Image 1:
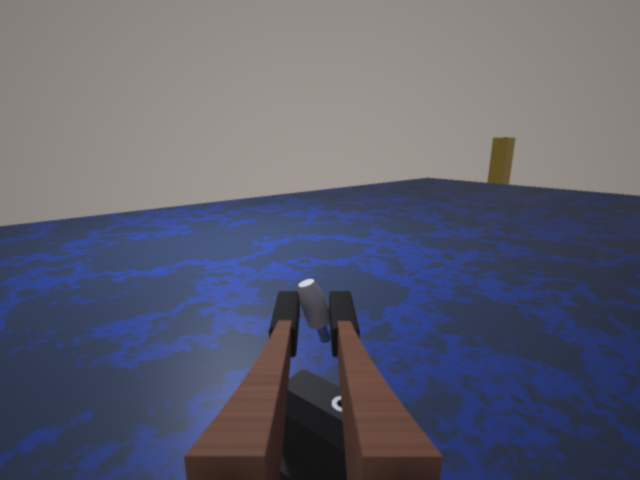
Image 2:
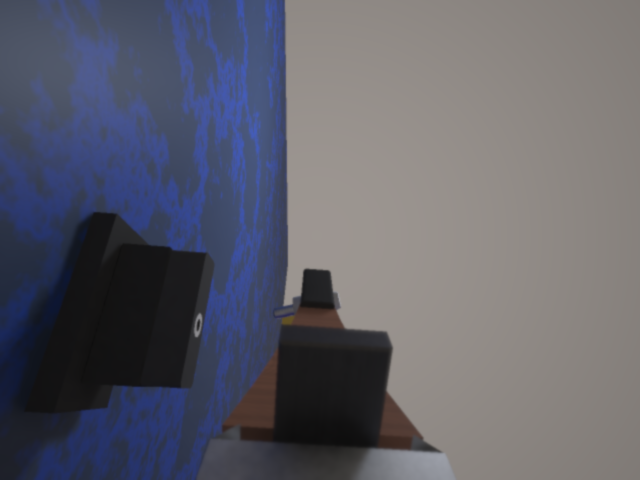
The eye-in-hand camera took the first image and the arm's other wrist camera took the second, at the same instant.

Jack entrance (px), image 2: (198, 325)
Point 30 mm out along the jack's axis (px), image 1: (343, 353)
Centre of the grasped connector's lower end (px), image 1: (326, 340)
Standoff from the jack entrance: 37 mm

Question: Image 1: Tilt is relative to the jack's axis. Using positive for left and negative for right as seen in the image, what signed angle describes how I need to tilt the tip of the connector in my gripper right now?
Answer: 18°

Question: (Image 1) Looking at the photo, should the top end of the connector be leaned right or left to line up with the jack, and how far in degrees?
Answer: Right, 18°
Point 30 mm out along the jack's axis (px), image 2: (258, 329)
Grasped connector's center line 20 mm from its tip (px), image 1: (314, 306)
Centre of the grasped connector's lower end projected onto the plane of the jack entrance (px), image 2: (198, 308)
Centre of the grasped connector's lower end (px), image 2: (274, 313)

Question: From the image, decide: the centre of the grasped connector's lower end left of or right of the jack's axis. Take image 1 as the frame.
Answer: Left
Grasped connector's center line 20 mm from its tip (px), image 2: (313, 305)
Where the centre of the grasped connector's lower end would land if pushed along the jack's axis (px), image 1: (325, 403)
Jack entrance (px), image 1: (342, 403)

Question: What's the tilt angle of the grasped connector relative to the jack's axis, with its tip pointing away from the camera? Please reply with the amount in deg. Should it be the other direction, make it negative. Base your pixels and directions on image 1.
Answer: 1

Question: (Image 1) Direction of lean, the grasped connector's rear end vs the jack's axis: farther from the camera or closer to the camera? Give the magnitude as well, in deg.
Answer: 1 deg closer

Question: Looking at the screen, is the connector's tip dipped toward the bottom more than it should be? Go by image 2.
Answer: Yes

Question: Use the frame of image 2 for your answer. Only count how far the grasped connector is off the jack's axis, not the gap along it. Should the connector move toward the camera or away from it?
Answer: away

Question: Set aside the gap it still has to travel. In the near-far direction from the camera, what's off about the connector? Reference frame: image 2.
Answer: It's too near the camera.
